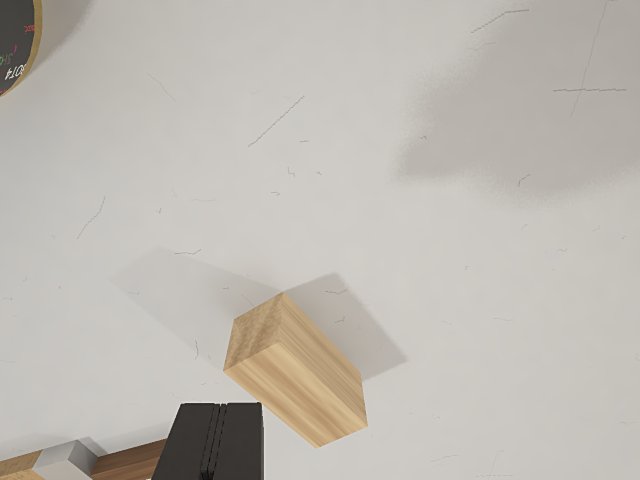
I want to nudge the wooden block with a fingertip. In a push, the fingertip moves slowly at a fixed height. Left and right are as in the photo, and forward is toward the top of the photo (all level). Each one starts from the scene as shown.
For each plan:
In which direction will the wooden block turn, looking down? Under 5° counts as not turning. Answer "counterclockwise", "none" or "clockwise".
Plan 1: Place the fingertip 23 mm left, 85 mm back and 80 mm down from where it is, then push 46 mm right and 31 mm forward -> clockwise
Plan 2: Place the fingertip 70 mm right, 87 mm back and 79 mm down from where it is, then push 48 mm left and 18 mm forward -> clockwise
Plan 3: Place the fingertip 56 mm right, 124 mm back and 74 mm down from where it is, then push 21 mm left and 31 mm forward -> none
